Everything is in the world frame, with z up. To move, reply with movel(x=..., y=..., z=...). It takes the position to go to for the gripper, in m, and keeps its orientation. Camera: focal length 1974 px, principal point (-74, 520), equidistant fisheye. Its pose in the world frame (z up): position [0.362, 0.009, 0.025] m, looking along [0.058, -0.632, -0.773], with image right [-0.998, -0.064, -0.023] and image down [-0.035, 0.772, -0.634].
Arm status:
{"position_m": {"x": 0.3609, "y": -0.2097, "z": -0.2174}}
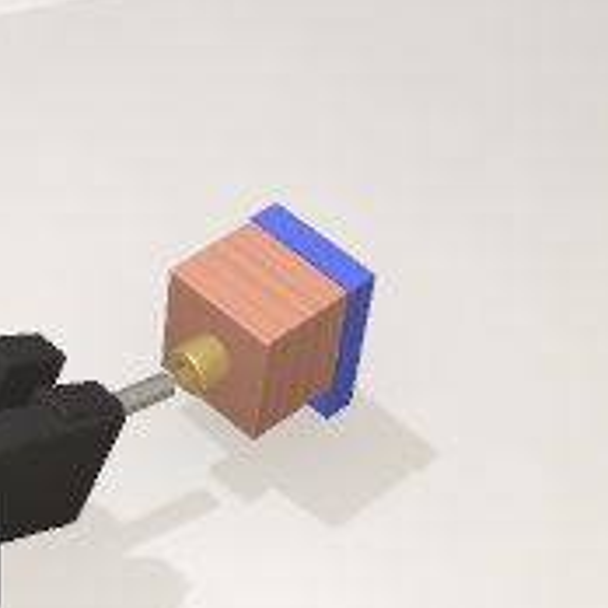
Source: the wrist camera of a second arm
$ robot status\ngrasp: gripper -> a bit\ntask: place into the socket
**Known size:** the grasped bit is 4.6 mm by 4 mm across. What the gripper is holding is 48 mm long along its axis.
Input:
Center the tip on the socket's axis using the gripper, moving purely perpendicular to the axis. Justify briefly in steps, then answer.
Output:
Now at {"x": 0.3609, "y": -0.2097, "z": -0.2174}
Move by {"x": -0.0001, "y": 0.0001, "z": 0.0000}
x: 0.3609 - 0.0001 = 0.3608
y: -0.2097 + 0.0001 = -0.2096
z: -0.2174 + 0.0000 = -0.2174
Answer: movel(x=0.3608, y=-0.2096, z=-0.2174)
